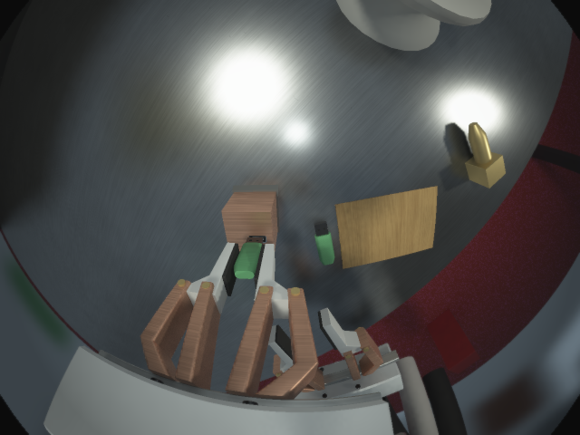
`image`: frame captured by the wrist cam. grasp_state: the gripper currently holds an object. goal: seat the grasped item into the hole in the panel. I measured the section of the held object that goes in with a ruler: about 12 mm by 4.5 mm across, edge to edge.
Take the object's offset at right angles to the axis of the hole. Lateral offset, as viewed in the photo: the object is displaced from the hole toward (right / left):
Left
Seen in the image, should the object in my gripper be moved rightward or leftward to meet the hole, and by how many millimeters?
Rightward, 1.6 mm
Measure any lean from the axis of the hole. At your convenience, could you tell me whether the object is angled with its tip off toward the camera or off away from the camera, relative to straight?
Away
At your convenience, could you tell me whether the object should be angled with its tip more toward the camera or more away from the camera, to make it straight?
Toward
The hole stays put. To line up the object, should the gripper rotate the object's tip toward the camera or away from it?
Rotate the tip 9° toward the camera.
